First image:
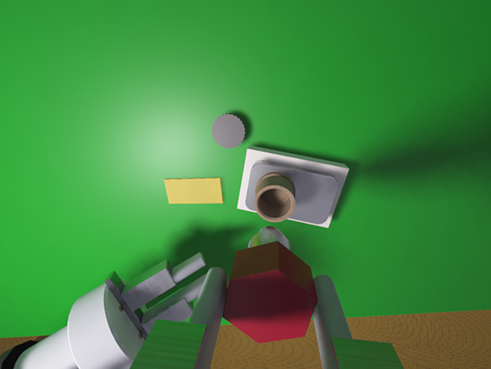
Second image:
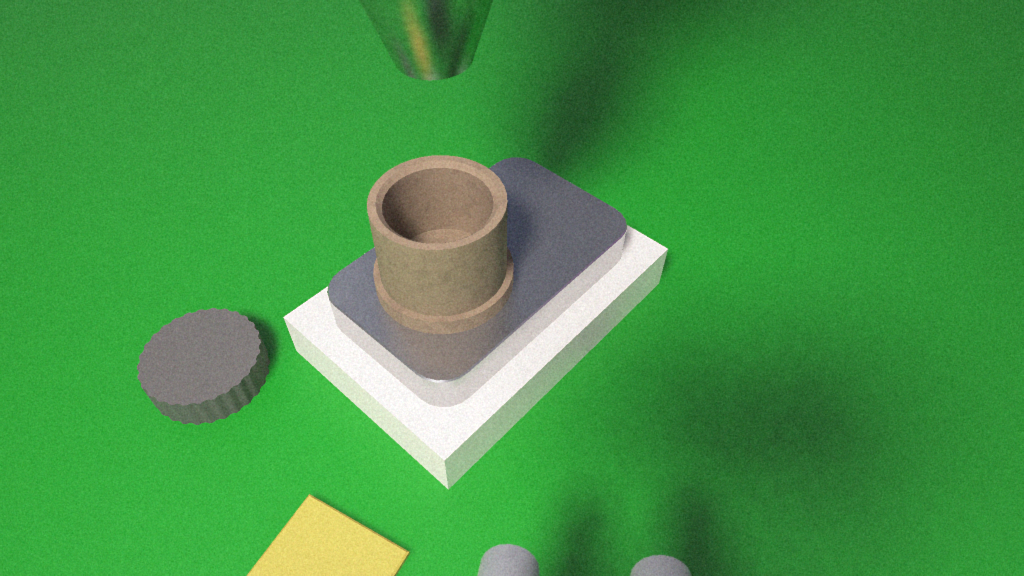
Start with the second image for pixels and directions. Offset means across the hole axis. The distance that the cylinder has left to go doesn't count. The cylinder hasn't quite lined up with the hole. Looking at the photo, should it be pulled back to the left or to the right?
It should be pulled back to the left.

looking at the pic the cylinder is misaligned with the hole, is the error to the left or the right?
to the right

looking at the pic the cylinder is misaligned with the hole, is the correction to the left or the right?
to the left

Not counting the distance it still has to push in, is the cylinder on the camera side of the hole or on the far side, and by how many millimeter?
On the camera side, 4.8 mm.

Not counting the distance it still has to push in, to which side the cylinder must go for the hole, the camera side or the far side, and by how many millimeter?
To the far side, 4.8 mm.

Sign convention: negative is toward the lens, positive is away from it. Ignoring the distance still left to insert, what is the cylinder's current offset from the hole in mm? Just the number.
-4.8

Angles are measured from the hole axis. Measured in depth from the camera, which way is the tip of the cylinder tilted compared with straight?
Toward the camera

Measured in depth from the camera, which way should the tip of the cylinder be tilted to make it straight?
Away from the camera

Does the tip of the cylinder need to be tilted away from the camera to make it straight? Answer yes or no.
yes
